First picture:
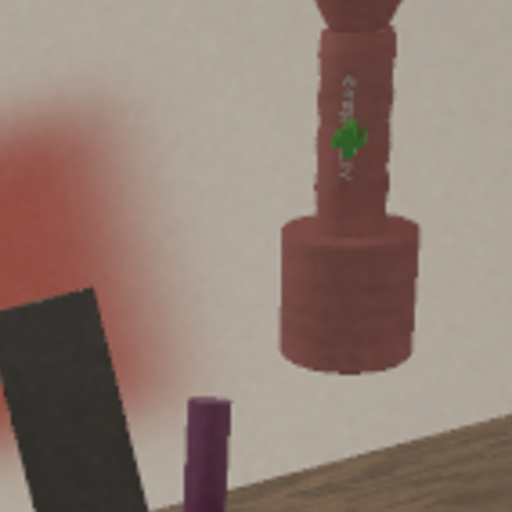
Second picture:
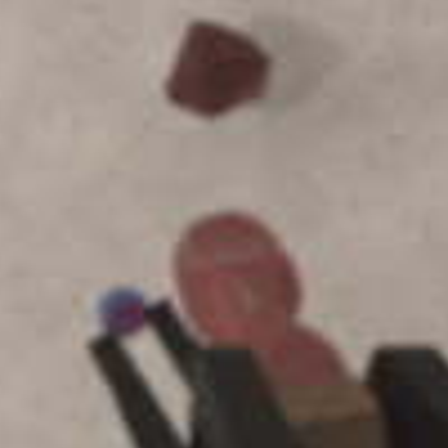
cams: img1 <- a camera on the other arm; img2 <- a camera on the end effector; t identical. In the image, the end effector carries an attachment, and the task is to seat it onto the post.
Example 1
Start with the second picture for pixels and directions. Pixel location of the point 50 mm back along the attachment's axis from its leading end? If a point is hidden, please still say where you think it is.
(285, 386)
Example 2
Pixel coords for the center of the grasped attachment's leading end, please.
(227, 264)
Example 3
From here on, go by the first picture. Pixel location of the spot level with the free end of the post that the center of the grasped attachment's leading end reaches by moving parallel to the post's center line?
(341, 403)
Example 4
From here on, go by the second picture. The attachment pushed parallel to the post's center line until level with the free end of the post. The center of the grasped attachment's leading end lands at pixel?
(223, 265)
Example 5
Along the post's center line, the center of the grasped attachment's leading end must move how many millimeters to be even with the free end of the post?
6.6 mm
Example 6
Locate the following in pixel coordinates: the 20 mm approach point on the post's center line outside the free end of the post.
(127, 321)
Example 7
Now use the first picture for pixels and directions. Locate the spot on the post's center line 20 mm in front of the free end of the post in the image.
(218, 237)
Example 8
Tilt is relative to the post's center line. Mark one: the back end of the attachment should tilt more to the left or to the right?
right
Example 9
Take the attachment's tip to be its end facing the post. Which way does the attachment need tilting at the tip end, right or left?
Left
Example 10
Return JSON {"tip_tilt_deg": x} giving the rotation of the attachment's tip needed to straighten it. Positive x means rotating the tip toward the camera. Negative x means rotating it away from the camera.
{"tip_tilt_deg": 16}
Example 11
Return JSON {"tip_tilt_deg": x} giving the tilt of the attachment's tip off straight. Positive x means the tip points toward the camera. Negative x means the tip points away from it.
{"tip_tilt_deg": -16}
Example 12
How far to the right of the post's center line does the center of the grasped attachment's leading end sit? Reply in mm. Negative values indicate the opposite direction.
16.0
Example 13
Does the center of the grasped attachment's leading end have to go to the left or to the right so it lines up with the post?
Left
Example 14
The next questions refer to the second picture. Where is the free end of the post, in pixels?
(126, 318)
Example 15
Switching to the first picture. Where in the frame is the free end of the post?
(209, 399)
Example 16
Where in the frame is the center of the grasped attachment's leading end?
(344, 351)
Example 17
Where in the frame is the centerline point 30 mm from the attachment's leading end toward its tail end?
(355, 102)
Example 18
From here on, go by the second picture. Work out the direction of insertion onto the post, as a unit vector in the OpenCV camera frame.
[0.08, 0.05, 1.00]
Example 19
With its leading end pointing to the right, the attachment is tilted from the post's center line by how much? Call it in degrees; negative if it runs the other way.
-3
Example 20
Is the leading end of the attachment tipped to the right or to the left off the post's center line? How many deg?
Left, 3°
